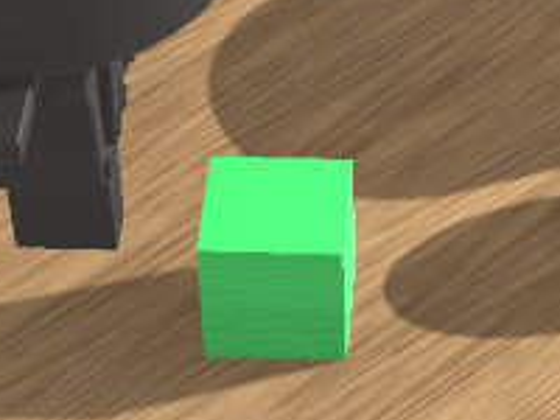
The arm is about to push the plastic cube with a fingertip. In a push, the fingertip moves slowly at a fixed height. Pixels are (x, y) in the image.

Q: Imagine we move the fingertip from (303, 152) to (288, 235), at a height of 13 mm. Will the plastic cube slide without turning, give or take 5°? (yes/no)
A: yes
